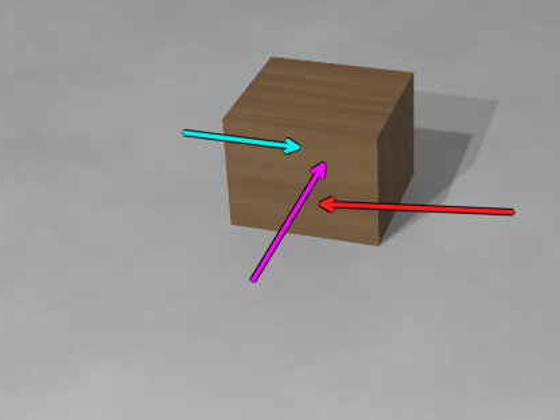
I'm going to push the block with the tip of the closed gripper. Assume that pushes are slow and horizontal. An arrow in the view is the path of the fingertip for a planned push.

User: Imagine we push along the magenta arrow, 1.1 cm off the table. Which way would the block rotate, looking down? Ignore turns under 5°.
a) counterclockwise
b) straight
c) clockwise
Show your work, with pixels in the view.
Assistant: The push goes from [253, 279] to [323, 164].
In the view, it goes mostly up.
The center of mass is at [322, 147]. Projected to the push's height, it's at [323, 163].
The push's line passes through the center of mass.
Pushing up, through the center of mass, slides it with almost no turn.
Answer: b
